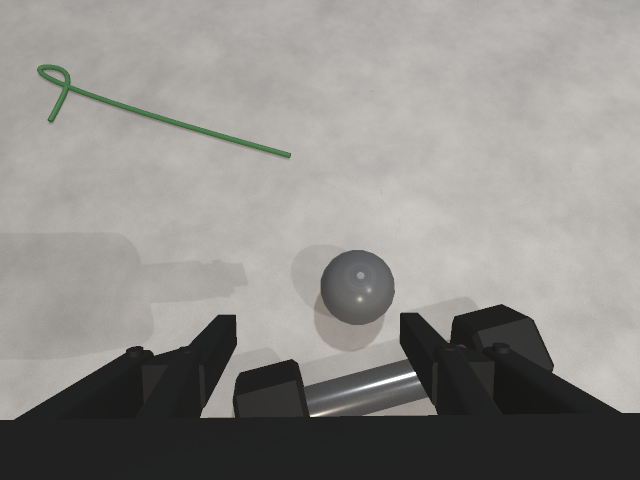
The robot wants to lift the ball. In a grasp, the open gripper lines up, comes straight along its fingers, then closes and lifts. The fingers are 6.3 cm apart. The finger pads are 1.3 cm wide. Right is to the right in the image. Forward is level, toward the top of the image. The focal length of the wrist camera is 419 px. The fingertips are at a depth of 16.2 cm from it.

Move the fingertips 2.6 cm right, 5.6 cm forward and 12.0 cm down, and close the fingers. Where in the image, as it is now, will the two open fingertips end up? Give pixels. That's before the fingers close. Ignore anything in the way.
(310, 281) and (400, 280)

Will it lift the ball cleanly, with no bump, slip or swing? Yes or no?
Yes
